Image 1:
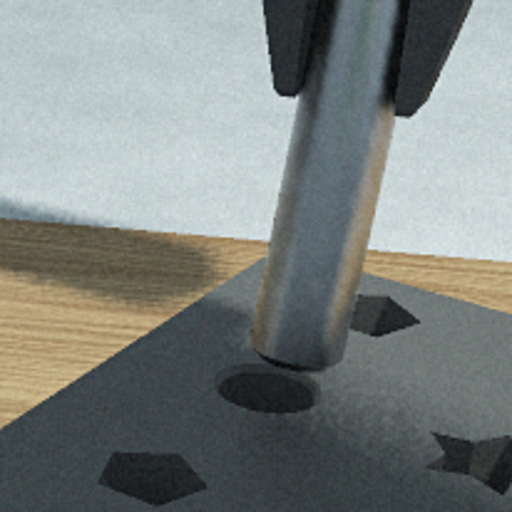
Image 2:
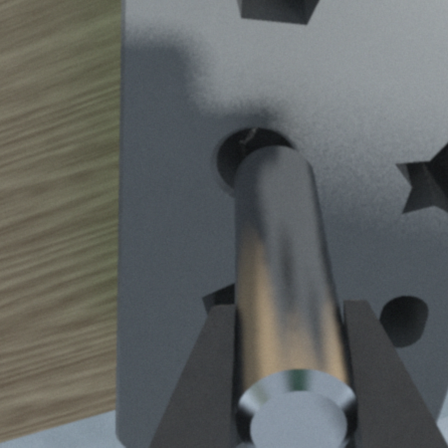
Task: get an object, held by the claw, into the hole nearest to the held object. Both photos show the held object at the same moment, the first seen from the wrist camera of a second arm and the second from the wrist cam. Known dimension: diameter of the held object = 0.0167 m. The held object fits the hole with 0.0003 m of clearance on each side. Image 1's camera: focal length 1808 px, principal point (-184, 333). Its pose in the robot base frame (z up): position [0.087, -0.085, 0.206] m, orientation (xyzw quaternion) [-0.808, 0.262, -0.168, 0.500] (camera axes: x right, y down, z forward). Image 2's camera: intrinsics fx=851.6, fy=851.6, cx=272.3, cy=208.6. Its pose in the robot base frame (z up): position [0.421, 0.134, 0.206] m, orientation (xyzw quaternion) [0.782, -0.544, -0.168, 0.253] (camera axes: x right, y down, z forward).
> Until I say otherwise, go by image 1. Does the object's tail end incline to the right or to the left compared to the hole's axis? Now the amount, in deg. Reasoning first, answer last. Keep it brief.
Tip at (293, 359)
50 mm back along its center line: (350, 91)
If it were straight, that would be at (331, 97)
The difference has a component of 18.9 px to the right
At about 6.09 px/mm, that's 18.9 / 6.09 = 3.1 mm
Its tail end leans asin(3.1 / 50) = 4° that way, so its tip points to the left
Answer: 4° right

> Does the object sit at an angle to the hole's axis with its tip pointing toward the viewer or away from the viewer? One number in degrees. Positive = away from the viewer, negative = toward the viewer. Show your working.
If it were straight, the object would be seen about 64° from end-on
It's seen about 70° from end-on
Its tail end leans 70 - 64 = 6° away from the viewer, so its tip points toward the viewer
Answer: -6

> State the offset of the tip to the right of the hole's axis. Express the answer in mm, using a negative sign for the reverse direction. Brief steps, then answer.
Tip at (293, 359), hole at (267, 387)
Gap along the axis ≈ 6.7 mm
Pushed straight in, it lands at (289, 391)
Its miss has a component of 22.1 px to the right
Scale that way ≈ 5.64 px/mm
Offset = 22.1 / 5.64 = 3.9 mm
Answer: 3.9

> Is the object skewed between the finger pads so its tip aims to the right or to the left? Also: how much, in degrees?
2° left
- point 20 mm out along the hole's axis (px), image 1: (280, 289)
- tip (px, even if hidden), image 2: (274, 178)
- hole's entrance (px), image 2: (256, 165)
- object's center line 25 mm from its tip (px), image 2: (280, 239)
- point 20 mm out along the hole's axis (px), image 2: (256, 220)
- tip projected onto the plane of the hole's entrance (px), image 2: (274, 161)

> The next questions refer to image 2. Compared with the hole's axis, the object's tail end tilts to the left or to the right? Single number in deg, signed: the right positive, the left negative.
2

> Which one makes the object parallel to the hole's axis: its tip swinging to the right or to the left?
right
